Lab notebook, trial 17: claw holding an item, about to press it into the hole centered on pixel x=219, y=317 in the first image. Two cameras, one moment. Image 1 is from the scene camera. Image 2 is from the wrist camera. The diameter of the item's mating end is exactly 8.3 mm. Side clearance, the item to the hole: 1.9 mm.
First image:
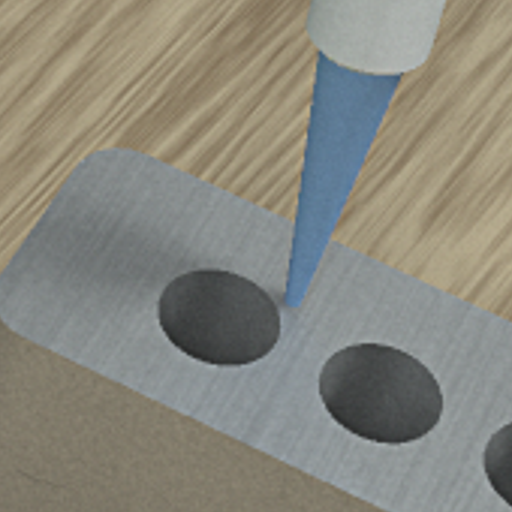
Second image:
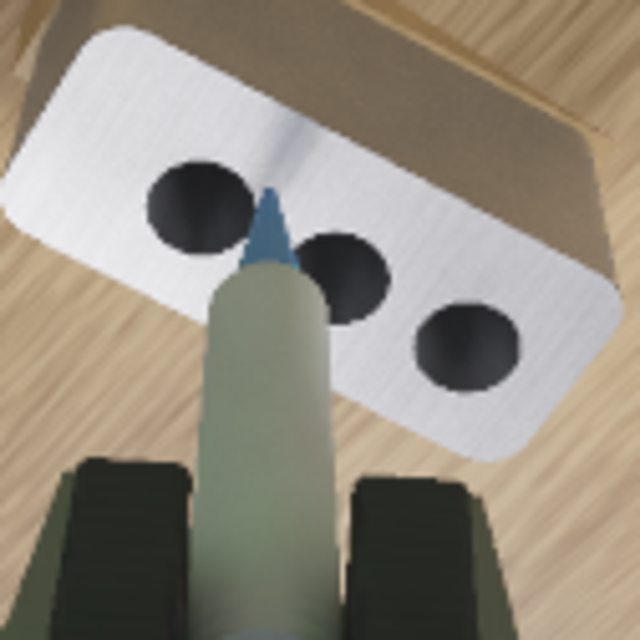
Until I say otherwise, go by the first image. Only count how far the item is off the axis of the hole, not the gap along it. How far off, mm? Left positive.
-6 mm

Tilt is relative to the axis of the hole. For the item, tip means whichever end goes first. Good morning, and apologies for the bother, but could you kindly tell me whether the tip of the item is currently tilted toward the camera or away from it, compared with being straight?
Toward

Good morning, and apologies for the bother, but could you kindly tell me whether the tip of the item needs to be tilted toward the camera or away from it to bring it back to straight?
Away

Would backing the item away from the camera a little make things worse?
Yes

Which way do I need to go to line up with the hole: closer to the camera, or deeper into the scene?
Closer to the camera.
